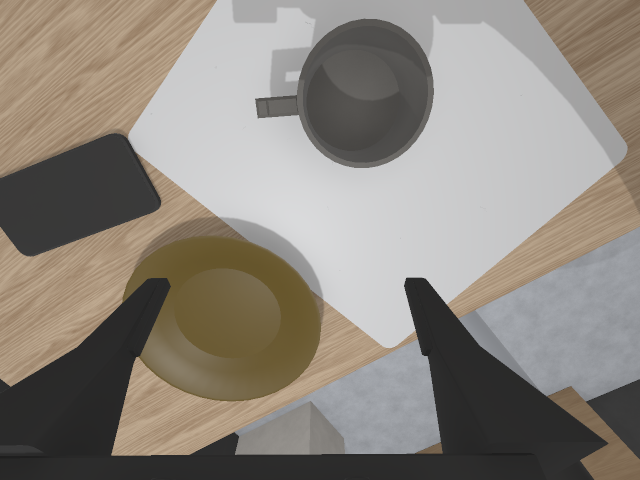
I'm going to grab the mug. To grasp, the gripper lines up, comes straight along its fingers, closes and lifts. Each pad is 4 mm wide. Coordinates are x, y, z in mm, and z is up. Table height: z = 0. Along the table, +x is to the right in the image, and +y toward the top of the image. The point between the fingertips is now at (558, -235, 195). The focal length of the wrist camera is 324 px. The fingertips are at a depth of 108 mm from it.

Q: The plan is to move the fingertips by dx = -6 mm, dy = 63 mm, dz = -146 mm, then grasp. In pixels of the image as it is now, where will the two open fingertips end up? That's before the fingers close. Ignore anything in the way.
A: (236, 96) and (350, 96)

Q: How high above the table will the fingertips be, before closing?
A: 49 mm

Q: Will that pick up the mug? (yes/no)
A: yes
